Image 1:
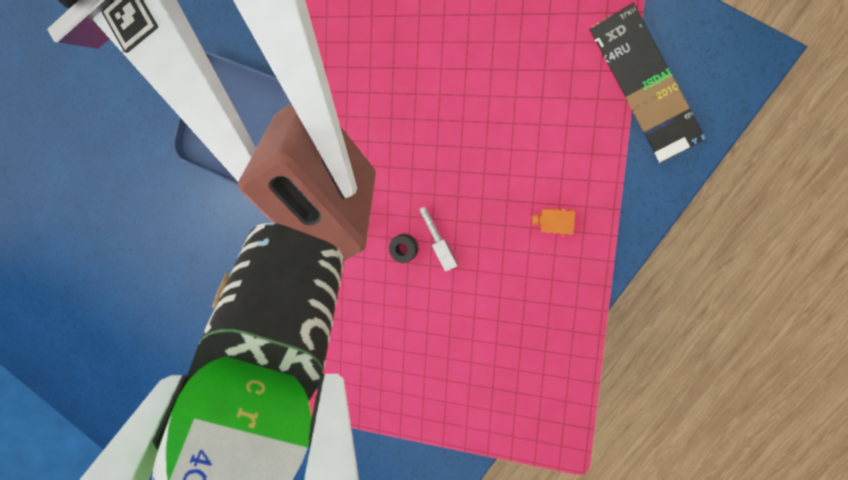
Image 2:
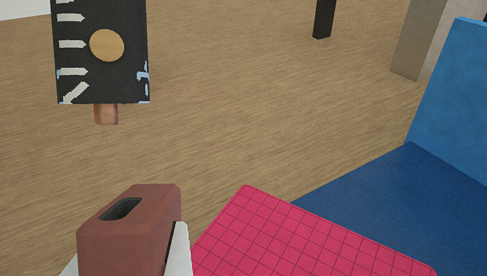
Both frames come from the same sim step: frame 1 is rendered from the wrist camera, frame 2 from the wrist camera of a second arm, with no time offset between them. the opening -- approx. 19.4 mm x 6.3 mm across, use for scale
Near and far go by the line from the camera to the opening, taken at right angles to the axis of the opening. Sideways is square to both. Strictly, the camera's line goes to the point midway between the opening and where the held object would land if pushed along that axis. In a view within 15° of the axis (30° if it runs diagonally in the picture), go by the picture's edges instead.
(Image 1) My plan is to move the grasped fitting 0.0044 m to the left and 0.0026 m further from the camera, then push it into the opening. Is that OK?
No. Twist the grasped fitting 31 degrees clockwise, as seen from its back end. Then make that move, and push it straight in.

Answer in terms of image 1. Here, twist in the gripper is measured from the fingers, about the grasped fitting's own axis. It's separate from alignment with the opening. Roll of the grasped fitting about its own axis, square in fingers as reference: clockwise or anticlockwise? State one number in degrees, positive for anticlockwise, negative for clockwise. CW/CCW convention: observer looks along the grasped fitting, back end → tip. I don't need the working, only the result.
-27

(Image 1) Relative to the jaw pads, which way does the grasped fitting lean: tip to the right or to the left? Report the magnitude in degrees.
0 degrees
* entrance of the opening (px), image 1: (295, 201)
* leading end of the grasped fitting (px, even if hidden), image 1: (294, 252)
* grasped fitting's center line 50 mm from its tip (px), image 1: (245, 406)
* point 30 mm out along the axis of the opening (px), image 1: (274, 260)
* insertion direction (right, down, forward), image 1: [0.00, -0.59, 0.81]
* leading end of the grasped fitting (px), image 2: (105, 123)
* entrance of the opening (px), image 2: (122, 207)
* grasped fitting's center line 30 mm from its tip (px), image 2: (100, 26)
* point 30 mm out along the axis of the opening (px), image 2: (117, 114)
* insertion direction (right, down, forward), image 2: [0.01, 0.99, 0.11]
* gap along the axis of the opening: 0.0272 m
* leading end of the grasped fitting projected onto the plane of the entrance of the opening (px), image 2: (110, 205)
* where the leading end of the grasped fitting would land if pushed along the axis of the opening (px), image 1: (311, 199)
